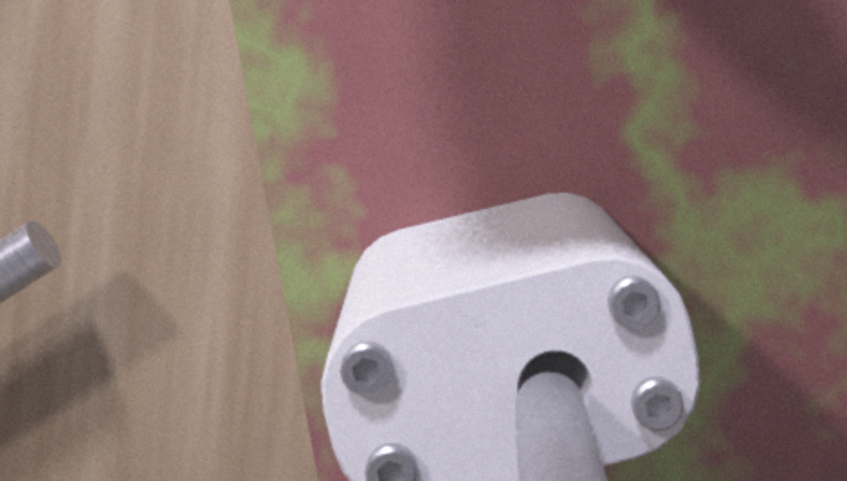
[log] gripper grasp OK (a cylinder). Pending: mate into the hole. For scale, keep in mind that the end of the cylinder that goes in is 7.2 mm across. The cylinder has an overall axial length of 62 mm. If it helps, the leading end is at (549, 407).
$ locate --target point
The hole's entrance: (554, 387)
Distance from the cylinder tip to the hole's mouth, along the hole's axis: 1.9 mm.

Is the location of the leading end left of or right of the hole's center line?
Left
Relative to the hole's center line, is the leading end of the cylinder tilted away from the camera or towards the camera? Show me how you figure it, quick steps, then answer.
If it were straight, the cylinder would be seen about 20° from end-on
It's seen about 14° from end-on
Its rear end leans 20 - 14 = 6° towards the camera, so its leading end points away from the camera
Final answer: Away
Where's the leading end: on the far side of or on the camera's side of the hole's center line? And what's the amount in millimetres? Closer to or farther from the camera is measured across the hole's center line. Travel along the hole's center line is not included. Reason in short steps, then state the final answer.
Leading end at (549, 407), hole at (554, 387)
Gap along the axis ≈ 1.9 mm
Pushed straight in, it lands at (547, 401)
Its miss has a component of 10.6 px away from the camera
Scale that way ≈ 9.37 px/mm
Offset = 10.6 / 9.37 = 1.1 mm
Final answer: Far side, 1.1 mm
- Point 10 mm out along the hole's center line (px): (566, 421)
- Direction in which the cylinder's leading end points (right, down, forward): [0.01, 0.06, 1.00]
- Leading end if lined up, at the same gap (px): (556, 393)
